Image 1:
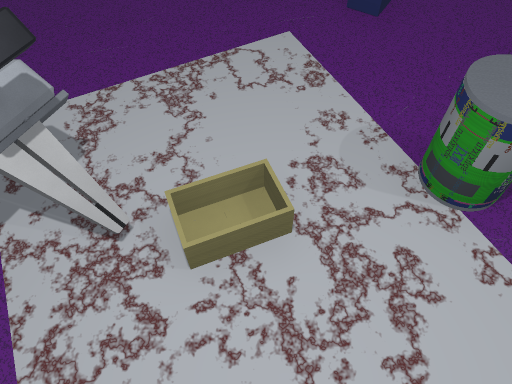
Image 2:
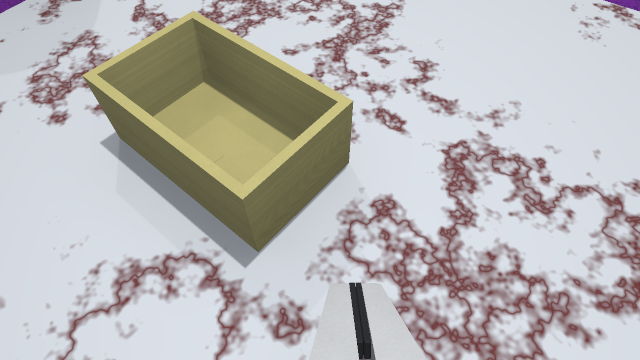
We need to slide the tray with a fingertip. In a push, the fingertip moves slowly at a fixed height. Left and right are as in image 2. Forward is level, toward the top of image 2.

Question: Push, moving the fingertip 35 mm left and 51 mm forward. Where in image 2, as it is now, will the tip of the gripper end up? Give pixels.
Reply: [259, 166]

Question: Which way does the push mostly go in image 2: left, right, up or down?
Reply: up

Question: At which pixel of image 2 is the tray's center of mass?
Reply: [224, 127]

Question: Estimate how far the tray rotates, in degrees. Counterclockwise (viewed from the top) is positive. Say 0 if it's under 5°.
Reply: 0
